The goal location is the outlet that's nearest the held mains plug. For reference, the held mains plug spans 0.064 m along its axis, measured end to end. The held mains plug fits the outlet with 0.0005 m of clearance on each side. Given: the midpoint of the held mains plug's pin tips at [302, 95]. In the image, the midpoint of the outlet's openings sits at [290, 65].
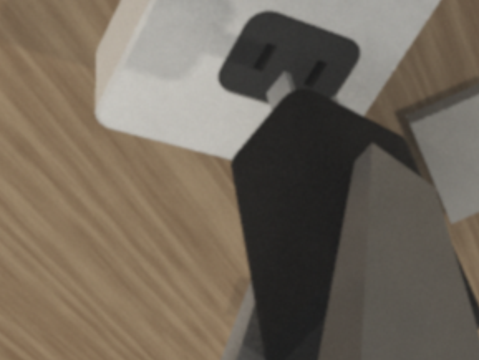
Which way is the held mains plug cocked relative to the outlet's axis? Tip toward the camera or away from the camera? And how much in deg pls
1° away
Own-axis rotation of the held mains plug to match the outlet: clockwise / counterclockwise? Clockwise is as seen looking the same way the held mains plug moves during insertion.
Counterclockwise
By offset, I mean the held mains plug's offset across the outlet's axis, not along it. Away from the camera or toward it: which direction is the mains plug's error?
Toward the camera.
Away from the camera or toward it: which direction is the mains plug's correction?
Away from the camera.
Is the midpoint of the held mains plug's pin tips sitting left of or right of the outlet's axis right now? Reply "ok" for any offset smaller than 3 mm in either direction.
ok
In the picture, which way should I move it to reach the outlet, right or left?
left
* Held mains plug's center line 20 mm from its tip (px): [321, 156]
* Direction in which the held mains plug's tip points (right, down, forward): [-0.26, -0.55, 0.79]
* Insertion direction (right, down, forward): [-0.26, -0.56, 0.78]
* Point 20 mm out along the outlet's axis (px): [307, 122]
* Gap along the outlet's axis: 12.3 mm
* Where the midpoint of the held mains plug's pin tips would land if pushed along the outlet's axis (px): [292, 61]
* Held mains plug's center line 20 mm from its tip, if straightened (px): [321, 157]
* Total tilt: 1°
